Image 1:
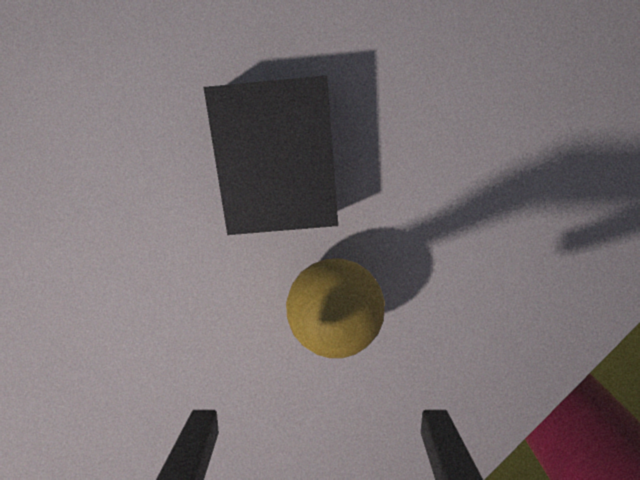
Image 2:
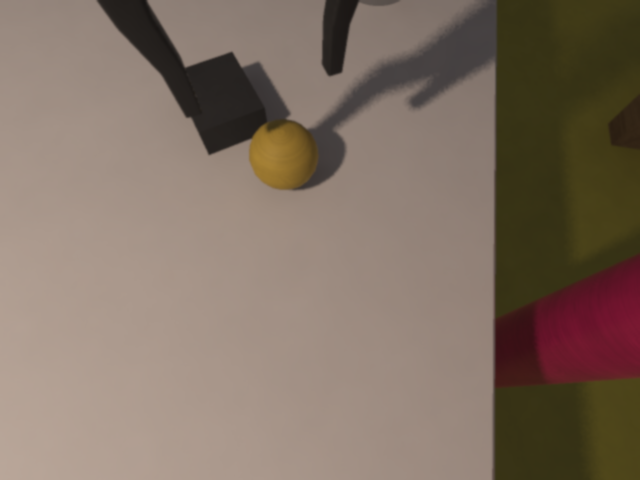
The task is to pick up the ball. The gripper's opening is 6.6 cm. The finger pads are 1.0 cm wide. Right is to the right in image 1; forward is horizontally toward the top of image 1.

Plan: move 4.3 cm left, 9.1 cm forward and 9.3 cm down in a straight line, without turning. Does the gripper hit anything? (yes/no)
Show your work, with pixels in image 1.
Path of the gripper's tip: (319, 422) to (228, 121)
Height above the table: 9.2 cm to -0.1 cm
After 9.7 cm, a finger hits the box at (326, 176).
Answer: yes
